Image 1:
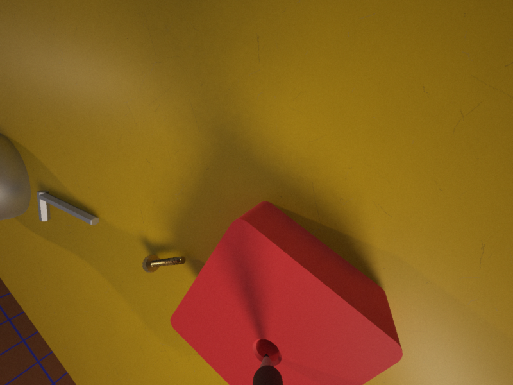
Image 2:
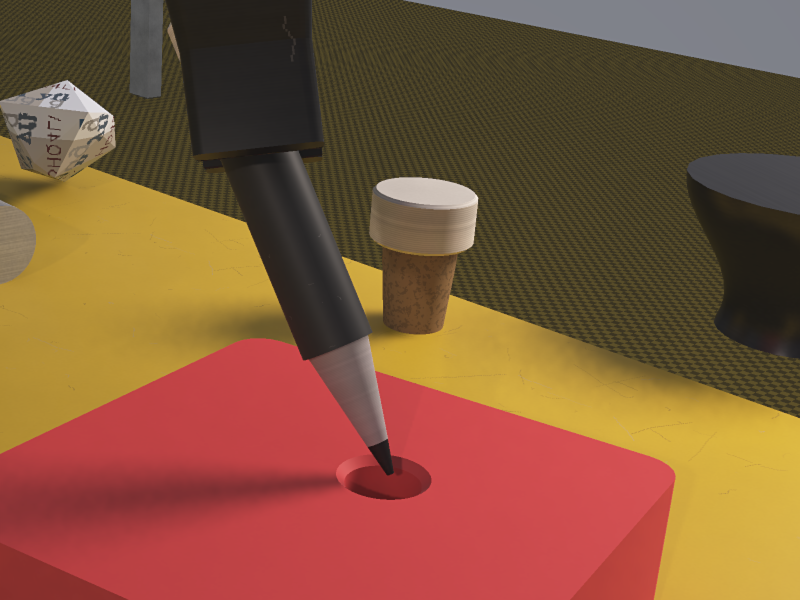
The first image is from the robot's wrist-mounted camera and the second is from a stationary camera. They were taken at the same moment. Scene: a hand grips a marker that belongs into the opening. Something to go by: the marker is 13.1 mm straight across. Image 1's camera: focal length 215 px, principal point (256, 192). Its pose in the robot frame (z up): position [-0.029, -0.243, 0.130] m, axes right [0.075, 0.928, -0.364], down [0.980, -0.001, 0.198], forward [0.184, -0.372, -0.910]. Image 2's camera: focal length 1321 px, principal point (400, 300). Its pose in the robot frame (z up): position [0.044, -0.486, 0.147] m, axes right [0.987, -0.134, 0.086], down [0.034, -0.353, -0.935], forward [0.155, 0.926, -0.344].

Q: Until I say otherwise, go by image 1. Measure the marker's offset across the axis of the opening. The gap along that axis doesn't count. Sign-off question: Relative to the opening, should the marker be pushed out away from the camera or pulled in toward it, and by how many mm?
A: In toward the camera, 1.1 mm
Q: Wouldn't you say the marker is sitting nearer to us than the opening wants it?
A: No
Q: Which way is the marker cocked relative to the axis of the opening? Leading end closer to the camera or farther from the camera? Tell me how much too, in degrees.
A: 31 deg farther
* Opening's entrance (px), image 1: (266, 352)
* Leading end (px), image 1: (266, 354)
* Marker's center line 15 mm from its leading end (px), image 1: (267, 370)
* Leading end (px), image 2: (390, 474)
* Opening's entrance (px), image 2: (383, 476)
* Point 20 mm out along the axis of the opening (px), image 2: (393, 371)
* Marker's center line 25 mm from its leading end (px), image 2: (336, 342)
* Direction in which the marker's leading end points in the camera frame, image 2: [0.38, 0.93, 0.03]
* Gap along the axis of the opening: 0.5 mm
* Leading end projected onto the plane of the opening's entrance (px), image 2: (390, 476)
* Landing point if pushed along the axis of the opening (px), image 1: (266, 354)
